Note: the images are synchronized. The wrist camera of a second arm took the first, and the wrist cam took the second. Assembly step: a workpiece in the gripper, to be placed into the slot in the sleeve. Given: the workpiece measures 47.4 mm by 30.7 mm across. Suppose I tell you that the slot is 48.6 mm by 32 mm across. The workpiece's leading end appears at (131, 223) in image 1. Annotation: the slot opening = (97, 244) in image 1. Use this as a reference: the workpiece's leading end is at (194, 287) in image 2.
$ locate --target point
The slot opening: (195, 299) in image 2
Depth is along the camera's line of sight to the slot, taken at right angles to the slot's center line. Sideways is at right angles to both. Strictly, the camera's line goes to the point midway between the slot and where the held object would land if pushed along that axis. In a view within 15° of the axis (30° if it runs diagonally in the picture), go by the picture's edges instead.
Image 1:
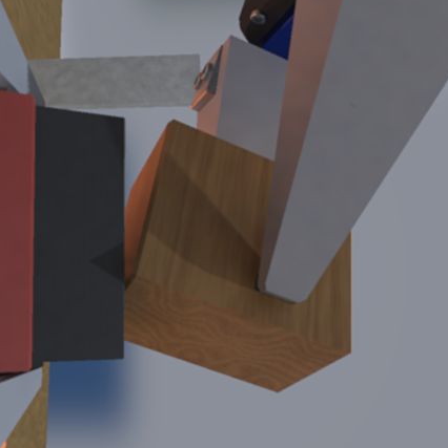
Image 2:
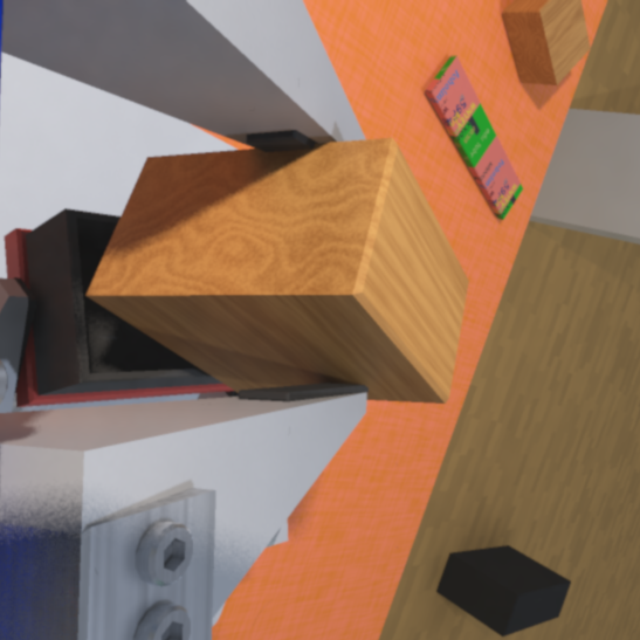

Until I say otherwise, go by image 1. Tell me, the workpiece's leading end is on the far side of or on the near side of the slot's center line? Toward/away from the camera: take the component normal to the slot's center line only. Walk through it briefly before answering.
Image 1: leading end at (131, 223), slot at (97, 244)
Image 2: leading end at (194, 287), slot at (195, 299)
Let g be the gap along the axis, d the offset away from image 1's camera, and s the offset downward in image 1
s ≈ -5.5 mm
In image 1 it looks 8.1 mm out along the axis: 0.94 g - 0.33 d - 0.01 s = 8.1
In image 2 it looks -2.6 mm across the axis (down is positive): -0.97 d + 0.25 s = -2.6
Solving: g = 9.0 mm, d = 1.3 mm
Final answer: Far side
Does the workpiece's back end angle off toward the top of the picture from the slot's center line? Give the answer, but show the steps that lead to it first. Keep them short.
Leading end at (131, 223)
50 mm back along its center line: (305, 290)
If it were straight, that would be at (294, 233)
The difference has a component of 54.4 px toward the bottom of the picture
At about 3.65 px/mm, that's 54.4 / 3.65 = 14.9 mm
Its back end leans asin(14.9 / 50) = 17° that way, so its leading end points toward the top of the picture
Final answer: No
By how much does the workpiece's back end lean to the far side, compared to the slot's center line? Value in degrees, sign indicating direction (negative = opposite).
-13
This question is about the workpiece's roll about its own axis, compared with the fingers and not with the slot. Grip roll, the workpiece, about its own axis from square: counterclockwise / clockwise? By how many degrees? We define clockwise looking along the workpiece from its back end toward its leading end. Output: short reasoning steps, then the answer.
Across its leading end, its midline runs from (111, 300) to (147, 158)
Square in the fingers, that would run from (101, 309) to (159, 141)
So it's rolled about 24° clockwise
Final answer: Clockwise, 24 degrees
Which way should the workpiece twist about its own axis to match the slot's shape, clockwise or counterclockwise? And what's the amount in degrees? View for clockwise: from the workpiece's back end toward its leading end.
Counterclockwise, 24 degrees
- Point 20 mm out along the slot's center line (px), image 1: (171, 247)
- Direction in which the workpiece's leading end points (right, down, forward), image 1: [-0.92, -0.34, -0.18]
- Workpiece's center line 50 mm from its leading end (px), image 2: (409, 285)
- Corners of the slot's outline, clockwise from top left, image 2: (76, 217), (275, 244), (289, 364), (89, 373)
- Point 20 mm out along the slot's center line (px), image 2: (247, 280)
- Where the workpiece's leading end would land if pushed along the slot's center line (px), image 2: (172, 296)
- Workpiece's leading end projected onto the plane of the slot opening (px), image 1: (97, 221)
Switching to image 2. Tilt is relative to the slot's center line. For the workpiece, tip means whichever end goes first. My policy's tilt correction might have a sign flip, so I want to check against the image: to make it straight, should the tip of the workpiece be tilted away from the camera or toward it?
The tip should be tilted away from the camera.
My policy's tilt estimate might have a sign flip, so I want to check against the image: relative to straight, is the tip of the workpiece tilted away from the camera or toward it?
The tip is tilted toward the camera.
